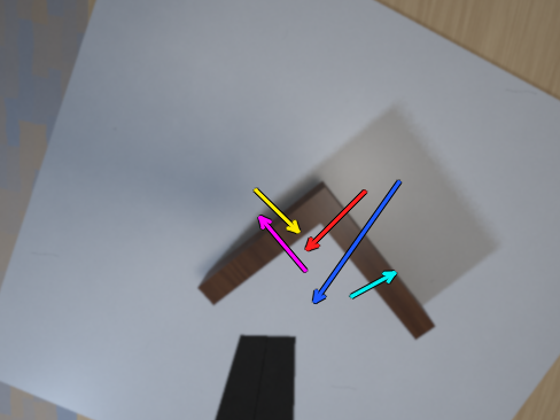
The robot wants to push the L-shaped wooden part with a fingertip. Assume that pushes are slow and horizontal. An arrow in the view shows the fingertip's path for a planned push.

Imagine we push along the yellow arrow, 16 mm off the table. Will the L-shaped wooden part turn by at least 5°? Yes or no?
No
